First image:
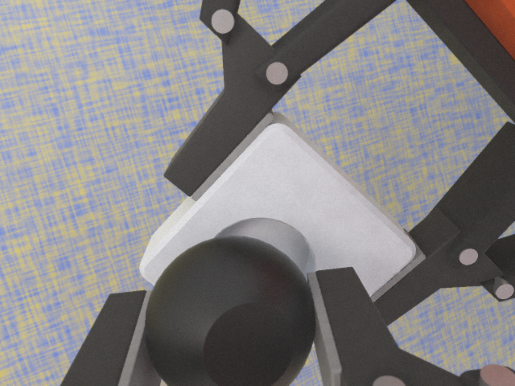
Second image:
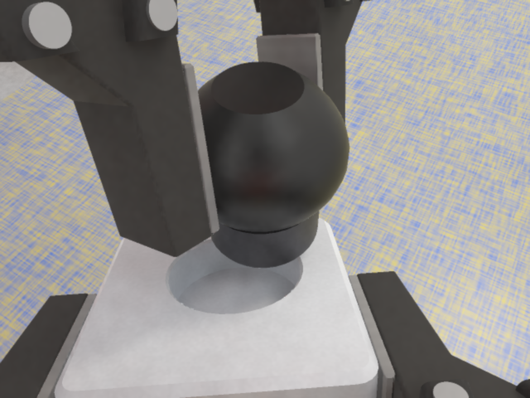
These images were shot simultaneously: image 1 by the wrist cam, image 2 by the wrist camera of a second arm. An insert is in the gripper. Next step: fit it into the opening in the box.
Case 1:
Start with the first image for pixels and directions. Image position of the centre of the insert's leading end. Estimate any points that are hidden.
(212, 289)
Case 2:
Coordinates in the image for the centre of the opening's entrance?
(259, 269)
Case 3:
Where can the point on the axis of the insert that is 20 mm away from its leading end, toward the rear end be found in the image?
(229, 316)
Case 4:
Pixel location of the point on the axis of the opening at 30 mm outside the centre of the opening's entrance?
(264, 350)
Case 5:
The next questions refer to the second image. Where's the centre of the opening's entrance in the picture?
(234, 269)
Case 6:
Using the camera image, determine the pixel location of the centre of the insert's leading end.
(263, 225)
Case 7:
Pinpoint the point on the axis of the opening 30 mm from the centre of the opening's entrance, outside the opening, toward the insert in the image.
(220, 131)
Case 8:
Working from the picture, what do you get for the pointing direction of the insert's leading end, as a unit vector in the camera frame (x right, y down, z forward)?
[0.02, 0.68, 0.73]
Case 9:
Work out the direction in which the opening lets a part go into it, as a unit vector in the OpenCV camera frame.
[0.06, 0.90, 0.44]
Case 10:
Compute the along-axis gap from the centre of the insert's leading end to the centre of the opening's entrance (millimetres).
5 mm
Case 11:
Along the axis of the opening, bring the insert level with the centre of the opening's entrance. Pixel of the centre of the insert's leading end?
(264, 242)
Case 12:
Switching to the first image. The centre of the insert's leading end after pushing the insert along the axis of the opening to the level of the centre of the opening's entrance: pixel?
(213, 279)
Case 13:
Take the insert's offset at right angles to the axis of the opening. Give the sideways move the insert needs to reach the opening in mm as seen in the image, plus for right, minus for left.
+11 mm
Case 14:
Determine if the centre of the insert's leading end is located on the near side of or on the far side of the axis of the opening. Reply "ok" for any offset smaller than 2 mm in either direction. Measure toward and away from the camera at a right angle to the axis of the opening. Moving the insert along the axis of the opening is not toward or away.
Far side
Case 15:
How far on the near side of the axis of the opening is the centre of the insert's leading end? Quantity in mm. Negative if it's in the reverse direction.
-3
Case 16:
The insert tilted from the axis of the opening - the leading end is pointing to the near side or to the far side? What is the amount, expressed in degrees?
Far side, 17°
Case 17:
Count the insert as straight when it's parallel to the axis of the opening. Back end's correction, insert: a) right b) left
b
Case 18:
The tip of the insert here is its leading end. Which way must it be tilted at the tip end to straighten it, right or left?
right
